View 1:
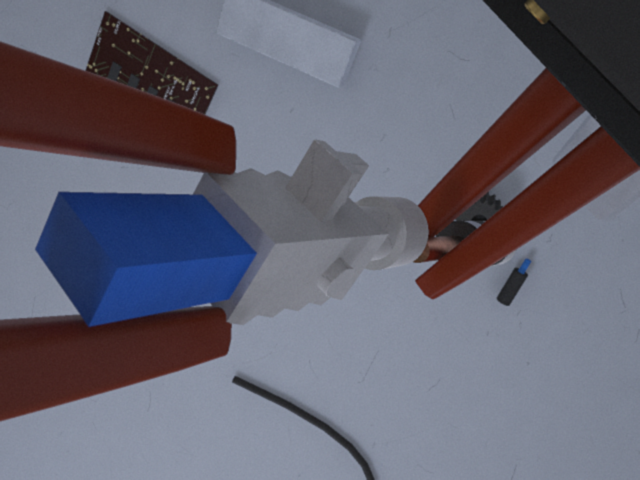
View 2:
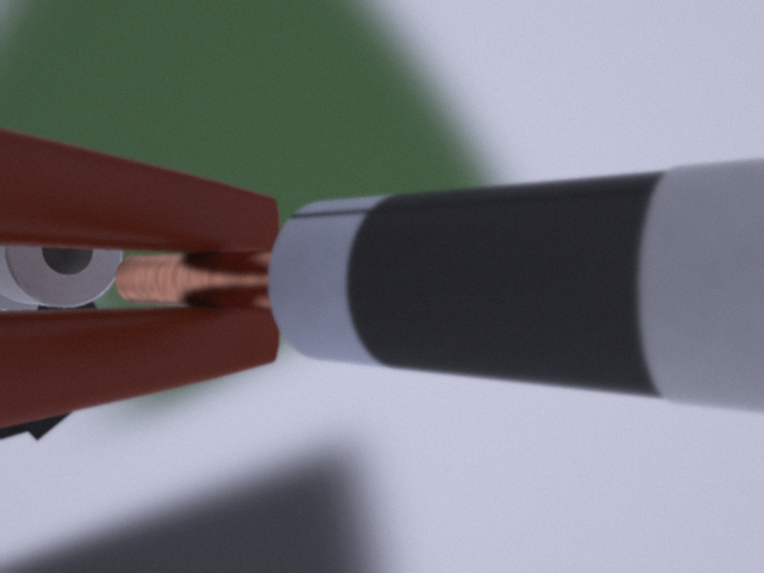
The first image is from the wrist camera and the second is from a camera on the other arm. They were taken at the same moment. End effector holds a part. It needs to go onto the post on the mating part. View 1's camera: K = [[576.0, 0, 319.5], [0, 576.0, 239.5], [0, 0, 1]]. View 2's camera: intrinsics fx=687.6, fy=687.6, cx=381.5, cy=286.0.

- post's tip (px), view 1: (417, 250)
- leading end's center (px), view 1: (396, 231)
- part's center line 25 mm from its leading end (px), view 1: (326, 237)
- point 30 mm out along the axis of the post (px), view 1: (351, 256)
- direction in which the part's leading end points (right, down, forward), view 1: [0.57, -0.05, 0.82]
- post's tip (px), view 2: (138, 278)
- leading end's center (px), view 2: (68, 249)
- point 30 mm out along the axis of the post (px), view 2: (15, 277)
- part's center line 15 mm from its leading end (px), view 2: (19, 250)
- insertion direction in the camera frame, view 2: [0.78, 0.01, -0.63]
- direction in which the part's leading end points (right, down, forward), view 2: [0.73, 0.03, -0.68]
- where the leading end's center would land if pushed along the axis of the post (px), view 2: (117, 247)
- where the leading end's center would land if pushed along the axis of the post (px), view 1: (416, 231)
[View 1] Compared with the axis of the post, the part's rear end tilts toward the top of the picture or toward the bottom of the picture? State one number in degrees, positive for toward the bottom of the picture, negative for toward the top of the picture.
2
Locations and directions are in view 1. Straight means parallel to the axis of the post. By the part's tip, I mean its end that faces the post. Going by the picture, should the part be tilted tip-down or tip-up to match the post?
tip-down
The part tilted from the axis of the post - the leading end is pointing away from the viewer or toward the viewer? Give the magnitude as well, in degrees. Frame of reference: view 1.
toward, 4°
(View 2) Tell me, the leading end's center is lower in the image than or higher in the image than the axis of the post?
higher
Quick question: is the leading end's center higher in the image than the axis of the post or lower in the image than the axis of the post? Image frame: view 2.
higher
